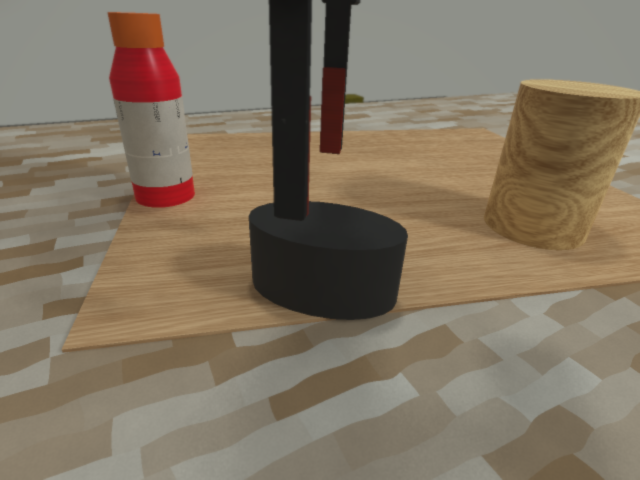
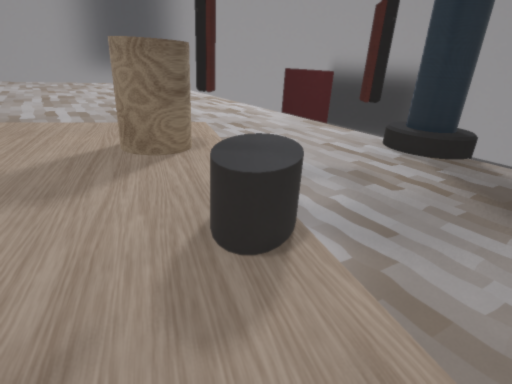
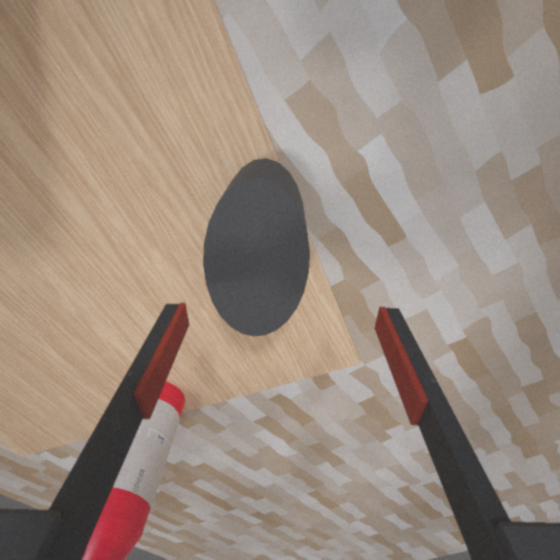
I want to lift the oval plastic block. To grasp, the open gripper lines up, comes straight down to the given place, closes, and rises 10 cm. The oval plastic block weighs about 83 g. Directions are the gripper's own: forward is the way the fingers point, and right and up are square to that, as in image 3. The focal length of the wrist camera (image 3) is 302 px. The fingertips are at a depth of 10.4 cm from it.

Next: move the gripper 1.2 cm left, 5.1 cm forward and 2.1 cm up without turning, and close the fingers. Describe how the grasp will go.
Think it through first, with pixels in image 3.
Open fingertips: (186, 206) and (329, 208)
Their height above the table: 1.1 cm
Way in: clear.
The fingers overlap it by 2.6 cm from their tips.
Width at the pads: 3.9 cm
Once gripped, the pads press on it about 15° from head-on.
Weight: about 83 g
Center of mass: (259, 249), 1.7 cm horizontally from the middle of where it's gripped
The pads can hold that.
Answer: It's held firmly, and lifts cleanly.
